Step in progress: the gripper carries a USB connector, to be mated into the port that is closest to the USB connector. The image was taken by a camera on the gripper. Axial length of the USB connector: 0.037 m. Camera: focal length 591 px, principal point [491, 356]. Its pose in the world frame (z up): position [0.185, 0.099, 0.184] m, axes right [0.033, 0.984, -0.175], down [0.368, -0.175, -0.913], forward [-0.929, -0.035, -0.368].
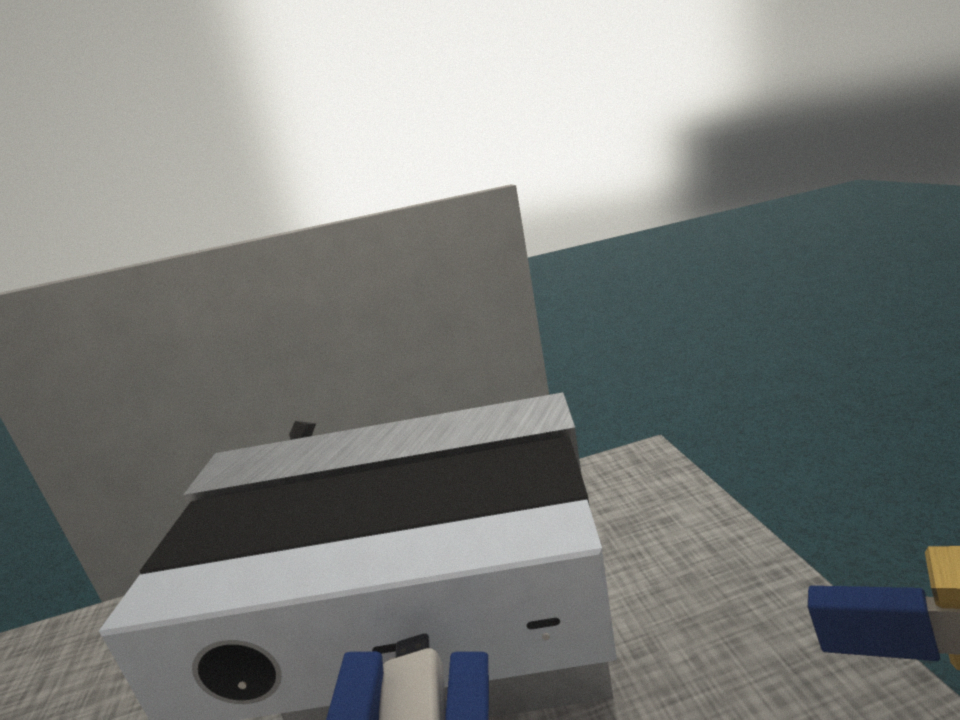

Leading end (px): [412, 639]

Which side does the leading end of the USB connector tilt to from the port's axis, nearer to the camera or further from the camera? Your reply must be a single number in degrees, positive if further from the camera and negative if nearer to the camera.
-1

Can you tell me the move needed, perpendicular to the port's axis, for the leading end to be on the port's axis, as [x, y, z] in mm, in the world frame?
[0.0, -7.4, -4.7]
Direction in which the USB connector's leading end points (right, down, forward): [-0.12, -0.40, 0.91]
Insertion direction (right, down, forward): [-0.03, -0.37, 0.93]
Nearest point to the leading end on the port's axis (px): [387, 658]
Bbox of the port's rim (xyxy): [372, 642, 405, 654]
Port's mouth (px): [388, 648]

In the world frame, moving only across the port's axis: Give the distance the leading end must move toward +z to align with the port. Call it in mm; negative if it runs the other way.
-5
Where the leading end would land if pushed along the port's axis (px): [413, 629]
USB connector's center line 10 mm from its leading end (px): [412, 676]

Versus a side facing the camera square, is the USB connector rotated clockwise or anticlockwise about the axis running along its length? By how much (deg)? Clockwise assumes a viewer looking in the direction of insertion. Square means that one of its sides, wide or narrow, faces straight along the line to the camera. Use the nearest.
Anticlockwise, 19°

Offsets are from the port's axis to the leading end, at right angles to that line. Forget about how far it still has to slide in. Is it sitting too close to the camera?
Yes

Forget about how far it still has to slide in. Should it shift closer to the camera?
No

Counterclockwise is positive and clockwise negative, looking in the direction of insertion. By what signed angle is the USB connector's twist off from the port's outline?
+6°

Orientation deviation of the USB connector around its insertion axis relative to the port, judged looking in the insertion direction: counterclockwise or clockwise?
counterclockwise

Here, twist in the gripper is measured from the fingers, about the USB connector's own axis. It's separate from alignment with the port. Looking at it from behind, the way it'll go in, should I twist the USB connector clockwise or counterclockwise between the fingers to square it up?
clockwise

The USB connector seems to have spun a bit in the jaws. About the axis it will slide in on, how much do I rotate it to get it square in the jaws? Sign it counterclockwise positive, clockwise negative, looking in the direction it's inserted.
-16°

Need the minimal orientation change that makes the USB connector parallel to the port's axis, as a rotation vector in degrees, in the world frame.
[0, -3, -5]

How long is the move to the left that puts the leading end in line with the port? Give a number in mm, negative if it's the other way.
5

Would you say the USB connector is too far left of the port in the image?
No
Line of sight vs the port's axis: 48°
